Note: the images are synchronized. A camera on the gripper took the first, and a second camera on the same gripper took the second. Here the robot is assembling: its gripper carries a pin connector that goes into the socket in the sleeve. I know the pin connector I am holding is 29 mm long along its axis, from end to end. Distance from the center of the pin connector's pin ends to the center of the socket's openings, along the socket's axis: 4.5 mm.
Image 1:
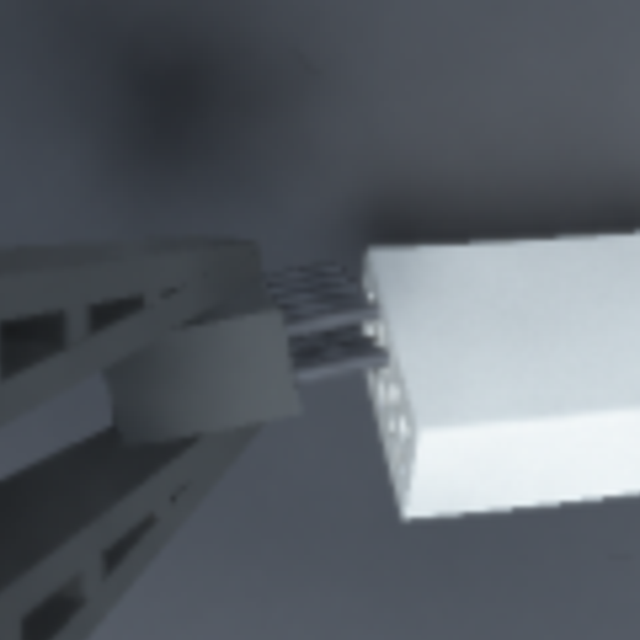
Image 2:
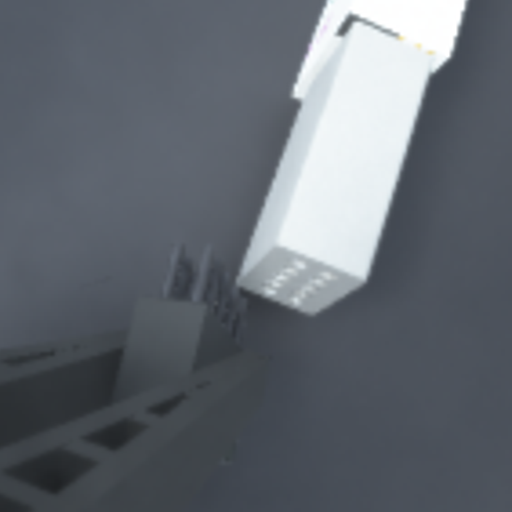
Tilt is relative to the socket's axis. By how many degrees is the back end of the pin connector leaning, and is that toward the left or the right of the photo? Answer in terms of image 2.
7°, toward the right.

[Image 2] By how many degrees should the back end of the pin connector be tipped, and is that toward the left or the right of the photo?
7°, toward the left.

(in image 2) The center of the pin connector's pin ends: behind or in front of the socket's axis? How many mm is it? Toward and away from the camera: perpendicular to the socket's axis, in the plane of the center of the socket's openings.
In front, 4.1 mm

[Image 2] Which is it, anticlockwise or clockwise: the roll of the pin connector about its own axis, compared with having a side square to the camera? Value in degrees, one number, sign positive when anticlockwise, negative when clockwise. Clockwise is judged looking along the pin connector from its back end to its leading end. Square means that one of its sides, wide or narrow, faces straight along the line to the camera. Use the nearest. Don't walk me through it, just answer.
22

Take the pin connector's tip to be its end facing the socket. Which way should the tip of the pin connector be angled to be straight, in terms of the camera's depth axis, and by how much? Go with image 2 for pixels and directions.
Toward the camera, 5°

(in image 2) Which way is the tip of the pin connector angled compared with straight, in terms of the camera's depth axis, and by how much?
Away from the camera, 5°

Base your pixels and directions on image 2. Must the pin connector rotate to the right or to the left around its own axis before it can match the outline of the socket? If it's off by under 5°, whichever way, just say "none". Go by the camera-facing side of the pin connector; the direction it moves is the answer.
Right
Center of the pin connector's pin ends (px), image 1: (360, 310)
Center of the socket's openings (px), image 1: (384, 380)
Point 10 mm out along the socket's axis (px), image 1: (300, 385)
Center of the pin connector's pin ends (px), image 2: (213, 273)
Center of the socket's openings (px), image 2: (296, 283)
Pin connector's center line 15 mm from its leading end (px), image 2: (193, 358)
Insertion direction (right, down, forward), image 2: [0.29, -0.84, 0.46]
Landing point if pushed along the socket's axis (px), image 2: (222, 248)
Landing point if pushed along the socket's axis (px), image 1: (400, 308)
